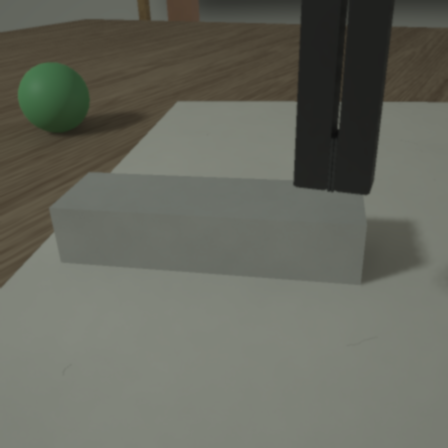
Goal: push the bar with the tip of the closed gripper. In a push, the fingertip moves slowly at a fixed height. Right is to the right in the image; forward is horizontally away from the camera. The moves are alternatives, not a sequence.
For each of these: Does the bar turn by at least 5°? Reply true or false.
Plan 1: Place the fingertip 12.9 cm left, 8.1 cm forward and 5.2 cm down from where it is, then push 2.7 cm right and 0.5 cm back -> false
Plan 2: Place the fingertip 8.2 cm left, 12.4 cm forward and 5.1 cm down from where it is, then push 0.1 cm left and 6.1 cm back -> true
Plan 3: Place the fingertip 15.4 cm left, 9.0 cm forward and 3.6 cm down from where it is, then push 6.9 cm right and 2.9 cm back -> true
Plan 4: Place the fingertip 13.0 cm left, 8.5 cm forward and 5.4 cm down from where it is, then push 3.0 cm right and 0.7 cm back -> false
